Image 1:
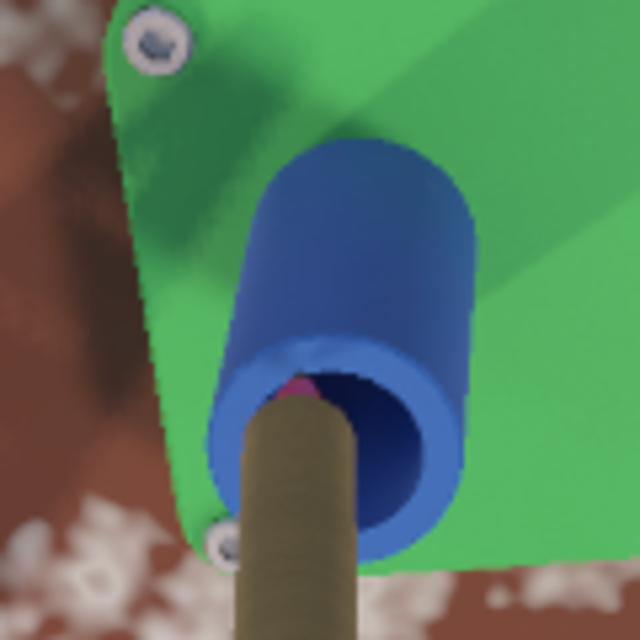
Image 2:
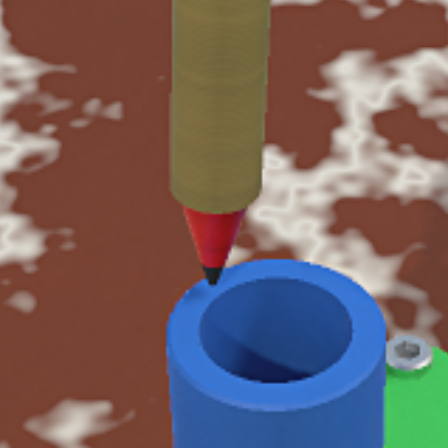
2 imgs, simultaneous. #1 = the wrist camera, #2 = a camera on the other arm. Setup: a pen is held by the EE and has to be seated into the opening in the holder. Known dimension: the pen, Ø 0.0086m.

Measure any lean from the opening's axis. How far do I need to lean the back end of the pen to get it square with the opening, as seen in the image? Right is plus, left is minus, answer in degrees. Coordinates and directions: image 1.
-4.0°

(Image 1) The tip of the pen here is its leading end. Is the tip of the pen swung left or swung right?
It's swung left.

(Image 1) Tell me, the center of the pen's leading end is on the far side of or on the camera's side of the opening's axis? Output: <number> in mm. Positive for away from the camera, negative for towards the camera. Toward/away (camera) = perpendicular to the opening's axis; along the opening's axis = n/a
-7.1

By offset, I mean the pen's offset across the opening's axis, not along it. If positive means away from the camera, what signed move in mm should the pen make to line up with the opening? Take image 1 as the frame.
+7.1 mm
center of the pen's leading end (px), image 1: (299, 375)
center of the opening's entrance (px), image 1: (334, 454)
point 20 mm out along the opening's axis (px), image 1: (317, 576)
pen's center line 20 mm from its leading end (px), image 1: (297, 496)
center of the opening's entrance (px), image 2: (275, 328)
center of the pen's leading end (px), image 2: (212, 283)
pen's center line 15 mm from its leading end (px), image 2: (216, 159)
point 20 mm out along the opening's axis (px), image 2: (271, 164)
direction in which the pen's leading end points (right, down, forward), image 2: [-0.03, 0.79, 0.61]
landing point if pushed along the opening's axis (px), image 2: (213, 293)
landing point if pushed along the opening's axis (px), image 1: (300, 368)

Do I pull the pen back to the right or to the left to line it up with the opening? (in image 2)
right
